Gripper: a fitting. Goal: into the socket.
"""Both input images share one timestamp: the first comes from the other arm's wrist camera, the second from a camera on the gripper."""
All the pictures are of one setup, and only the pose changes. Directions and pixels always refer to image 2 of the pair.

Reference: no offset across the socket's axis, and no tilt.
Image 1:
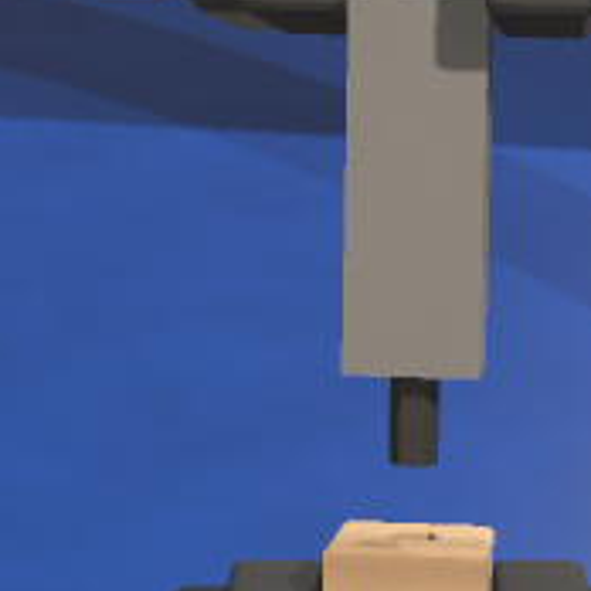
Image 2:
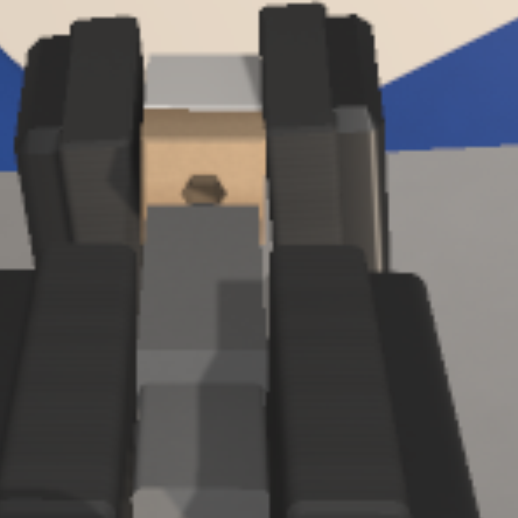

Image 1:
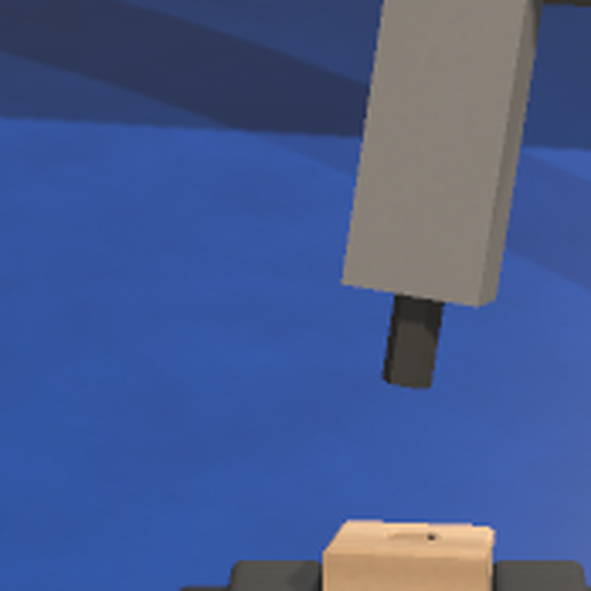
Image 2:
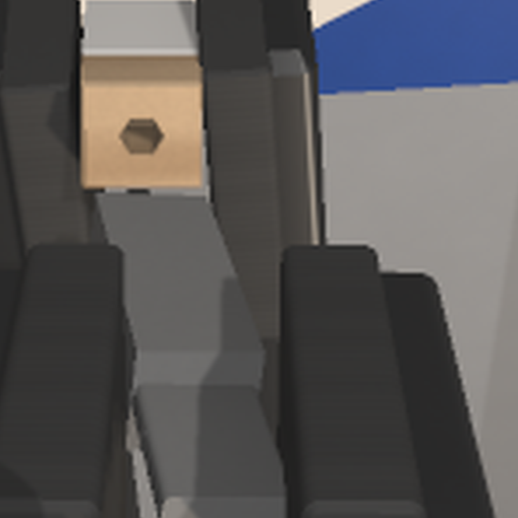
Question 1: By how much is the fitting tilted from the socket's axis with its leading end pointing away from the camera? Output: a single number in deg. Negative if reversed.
-1
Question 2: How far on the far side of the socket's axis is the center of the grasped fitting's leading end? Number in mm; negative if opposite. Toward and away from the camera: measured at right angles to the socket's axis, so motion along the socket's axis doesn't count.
1.6
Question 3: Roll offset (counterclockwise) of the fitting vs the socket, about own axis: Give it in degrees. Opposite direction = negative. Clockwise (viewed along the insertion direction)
-6
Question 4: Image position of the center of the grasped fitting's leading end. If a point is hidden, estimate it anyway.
(136,203)

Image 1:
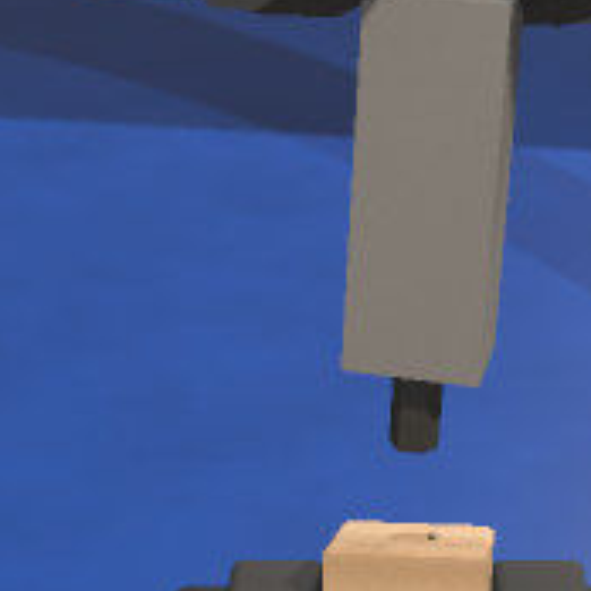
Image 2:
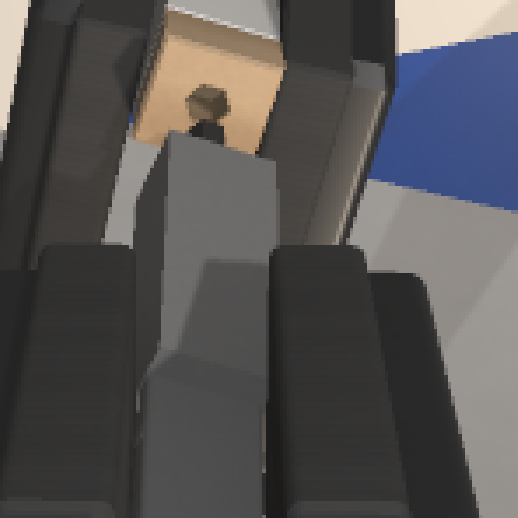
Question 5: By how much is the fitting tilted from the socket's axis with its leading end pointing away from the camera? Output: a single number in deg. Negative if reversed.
-15
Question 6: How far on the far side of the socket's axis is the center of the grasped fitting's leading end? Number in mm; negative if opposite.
0.1
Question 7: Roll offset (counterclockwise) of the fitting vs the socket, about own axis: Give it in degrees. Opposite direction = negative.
-4
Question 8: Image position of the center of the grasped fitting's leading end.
(206,134)
